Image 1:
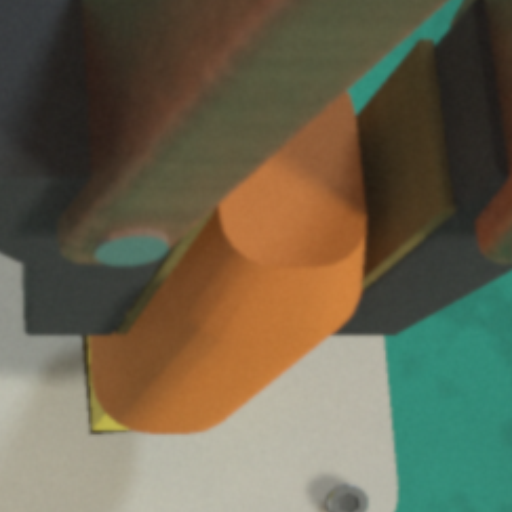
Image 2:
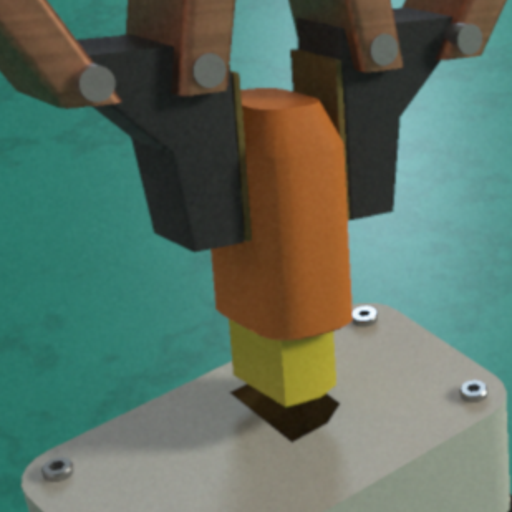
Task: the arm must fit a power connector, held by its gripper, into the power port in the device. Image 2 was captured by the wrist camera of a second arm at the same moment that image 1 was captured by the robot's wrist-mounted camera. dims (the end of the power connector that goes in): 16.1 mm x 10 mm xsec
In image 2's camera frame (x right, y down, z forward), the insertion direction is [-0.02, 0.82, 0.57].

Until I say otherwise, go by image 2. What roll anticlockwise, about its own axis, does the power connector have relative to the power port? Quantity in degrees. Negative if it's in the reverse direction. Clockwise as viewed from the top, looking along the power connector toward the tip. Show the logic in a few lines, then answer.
Across its tip, its midline runs from (258, 391) to (317, 375)
Matched to the power port, that would run from (260, 392) to (316, 374)
So it's rolled about 4° clockwise
=> -4
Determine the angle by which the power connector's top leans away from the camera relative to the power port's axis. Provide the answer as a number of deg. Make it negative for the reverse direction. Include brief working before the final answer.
If it were straight, the power connector would be seen about 53° from end-on
It's seen about 68° from end-on
Its top leans 68 - 53 = 15° further from the camera, so its tip points nearer to the camera
=> 15
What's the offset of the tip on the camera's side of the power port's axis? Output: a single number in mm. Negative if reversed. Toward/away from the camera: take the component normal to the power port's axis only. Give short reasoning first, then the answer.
Tip at (288, 383), power port at (289, 401)
Gap along the axis ≈ 4.1 mm
Pushed straight in, it lands at (291, 404)
Its miss has a component of 3.1 px nearer to the camera
Scale that way ≈ 3.99 px/mm
Offset = 3.1 / 3.99 = 0.8 mm
=> 0.8
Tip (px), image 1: (133, 361)
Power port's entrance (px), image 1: (131, 357)
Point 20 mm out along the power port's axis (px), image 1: (147, 333)
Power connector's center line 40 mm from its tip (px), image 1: (267, 189)
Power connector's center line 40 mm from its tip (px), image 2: (270, 125)
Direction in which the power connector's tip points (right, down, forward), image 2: [-0.01, 0.95, 0.33]
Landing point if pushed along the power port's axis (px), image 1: (130, 365)
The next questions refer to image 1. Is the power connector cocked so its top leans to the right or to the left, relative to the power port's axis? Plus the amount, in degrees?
Right, 10°
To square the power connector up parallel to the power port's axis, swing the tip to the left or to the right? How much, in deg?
Right, 10°
